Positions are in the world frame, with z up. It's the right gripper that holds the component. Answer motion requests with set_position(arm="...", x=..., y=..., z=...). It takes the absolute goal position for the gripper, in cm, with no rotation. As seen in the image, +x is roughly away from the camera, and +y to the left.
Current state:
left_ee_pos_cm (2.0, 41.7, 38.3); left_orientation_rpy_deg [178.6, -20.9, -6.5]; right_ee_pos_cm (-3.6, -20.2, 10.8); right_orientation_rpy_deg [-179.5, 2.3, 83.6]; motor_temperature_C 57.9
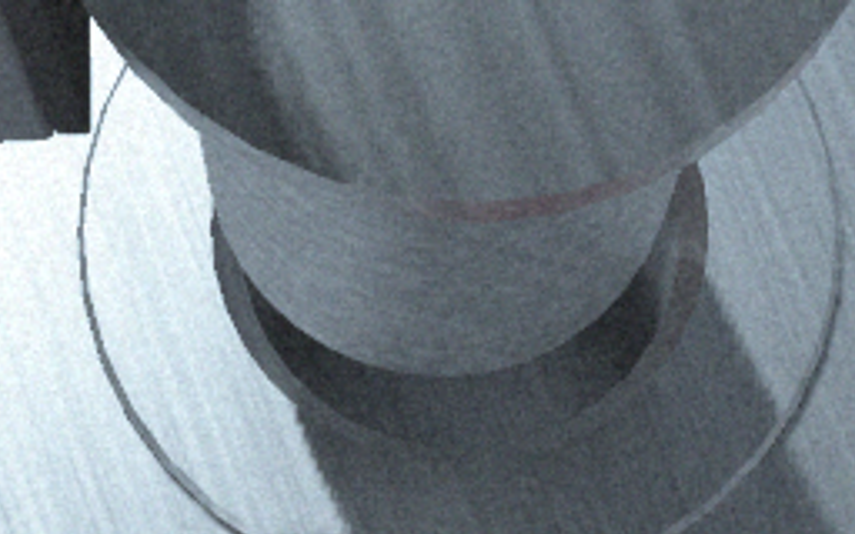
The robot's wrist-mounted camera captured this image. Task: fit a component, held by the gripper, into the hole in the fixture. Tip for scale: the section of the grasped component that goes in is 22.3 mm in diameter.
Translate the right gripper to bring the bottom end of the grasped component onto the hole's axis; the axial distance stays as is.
set_position(arm="right", x=-3.6, y=-20.3, z=10.8)
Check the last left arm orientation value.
[178.6, -20.9, -6.5]
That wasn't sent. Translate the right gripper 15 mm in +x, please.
set_position(arm="right", x=-2.1, y=-20.2, z=10.8)
